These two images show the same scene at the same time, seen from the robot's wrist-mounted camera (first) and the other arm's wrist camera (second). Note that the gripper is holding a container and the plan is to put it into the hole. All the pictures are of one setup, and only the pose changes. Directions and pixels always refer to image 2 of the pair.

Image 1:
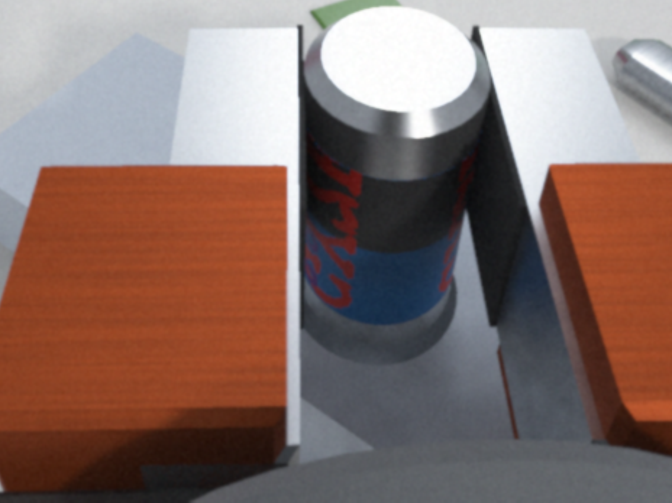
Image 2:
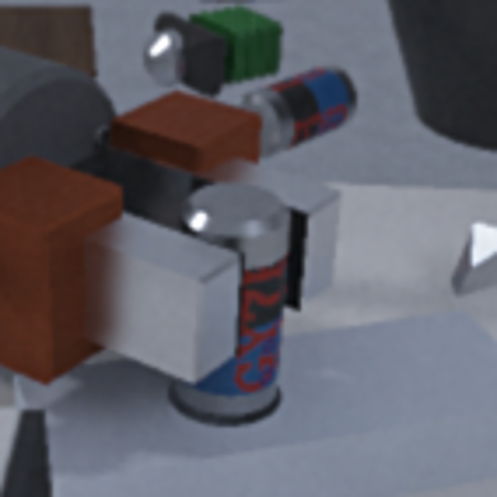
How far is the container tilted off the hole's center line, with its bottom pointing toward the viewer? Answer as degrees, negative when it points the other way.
0

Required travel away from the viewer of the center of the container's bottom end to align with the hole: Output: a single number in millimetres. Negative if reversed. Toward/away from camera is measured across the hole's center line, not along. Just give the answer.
0.3

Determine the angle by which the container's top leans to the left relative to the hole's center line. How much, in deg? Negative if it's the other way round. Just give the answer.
0

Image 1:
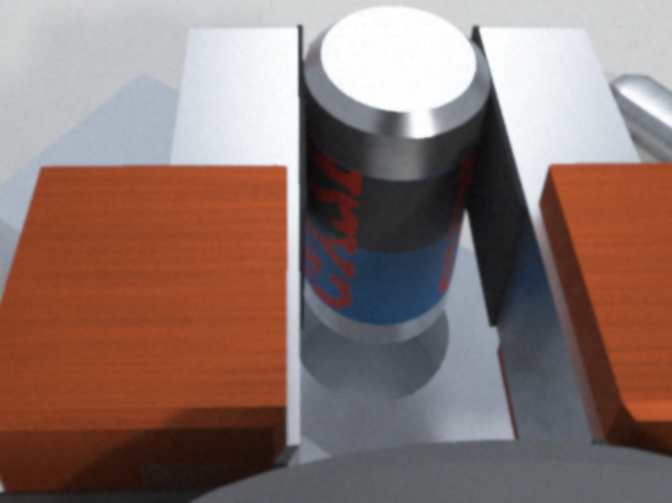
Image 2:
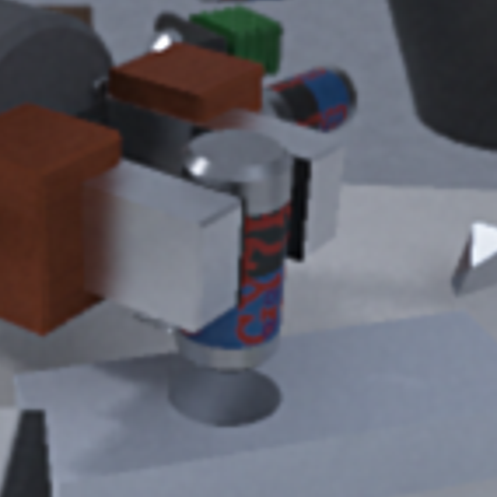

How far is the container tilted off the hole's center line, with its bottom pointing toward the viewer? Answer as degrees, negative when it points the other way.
0

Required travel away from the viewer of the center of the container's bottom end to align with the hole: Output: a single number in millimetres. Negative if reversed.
0.0

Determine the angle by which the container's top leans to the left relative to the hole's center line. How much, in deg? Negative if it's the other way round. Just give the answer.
0

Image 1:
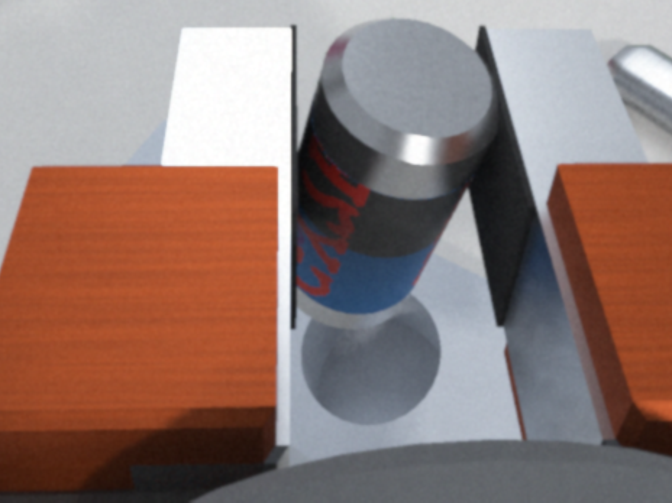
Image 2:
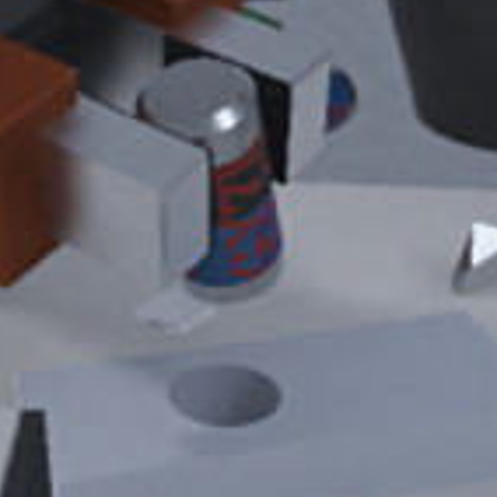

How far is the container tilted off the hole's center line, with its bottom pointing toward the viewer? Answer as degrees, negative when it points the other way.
-17

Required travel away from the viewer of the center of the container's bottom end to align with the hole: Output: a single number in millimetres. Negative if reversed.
0.3

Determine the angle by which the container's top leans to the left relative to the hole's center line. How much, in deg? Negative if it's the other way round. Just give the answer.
11
